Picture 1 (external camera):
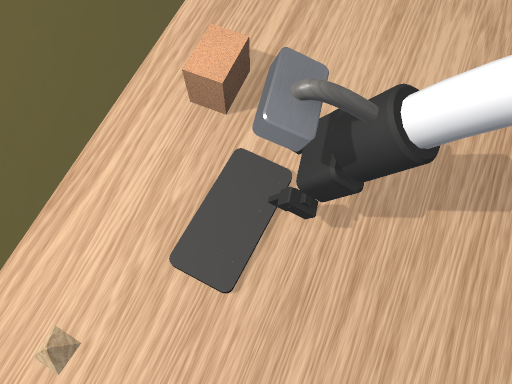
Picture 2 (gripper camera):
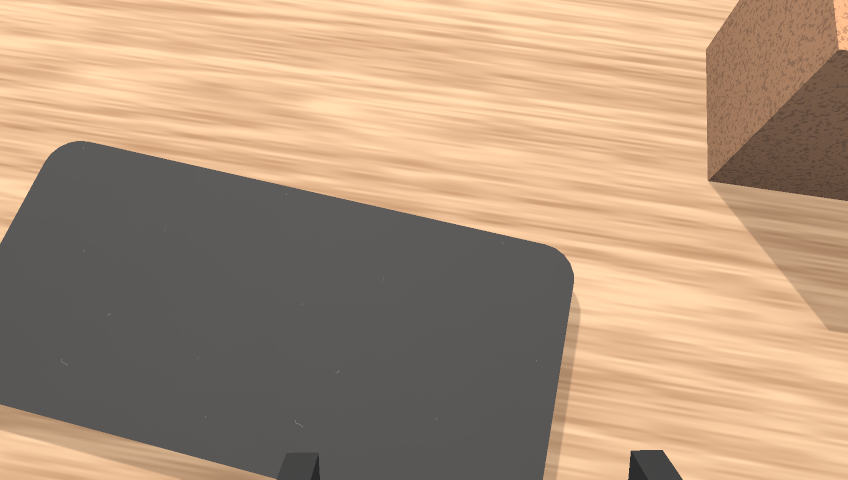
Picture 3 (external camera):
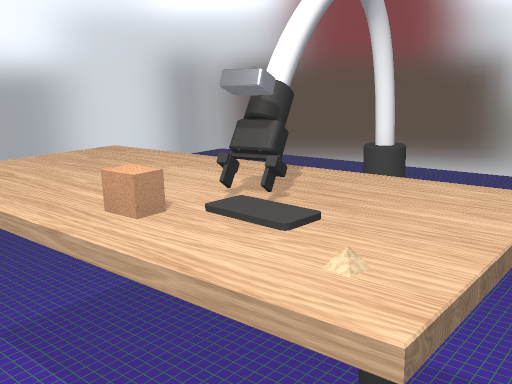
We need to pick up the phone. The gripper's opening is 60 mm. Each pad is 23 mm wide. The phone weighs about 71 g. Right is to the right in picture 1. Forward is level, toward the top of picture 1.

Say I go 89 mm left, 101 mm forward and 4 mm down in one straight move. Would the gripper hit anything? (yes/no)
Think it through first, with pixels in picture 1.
Path of the gripper's tip: (283, 175) to (202, 96)
Height above the table: 23 mm to 19 mm
After 87 mm, a finger hits the box at (229, 90).
Answer: yes
